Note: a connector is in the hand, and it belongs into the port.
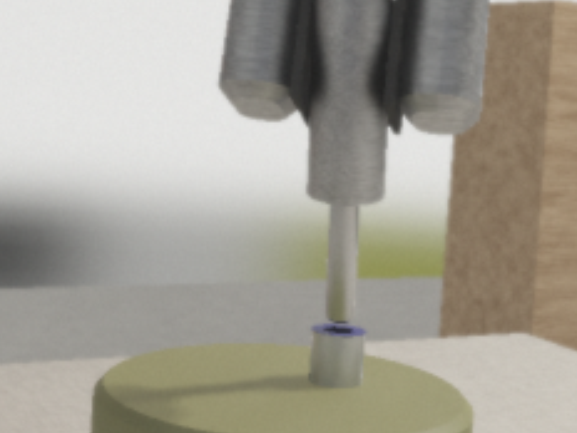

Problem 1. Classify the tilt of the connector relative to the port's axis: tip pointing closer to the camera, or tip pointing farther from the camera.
Farther
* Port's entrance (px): (338, 330)
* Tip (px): (339, 319)
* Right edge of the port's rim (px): (354, 331)
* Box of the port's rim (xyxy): [323, 326, 354, 333]
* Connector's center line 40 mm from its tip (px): (352, 30)
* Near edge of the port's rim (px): (338, 333)
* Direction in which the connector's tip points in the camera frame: [-0.04, 0.97, 0.22]
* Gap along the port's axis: 1.5 mm
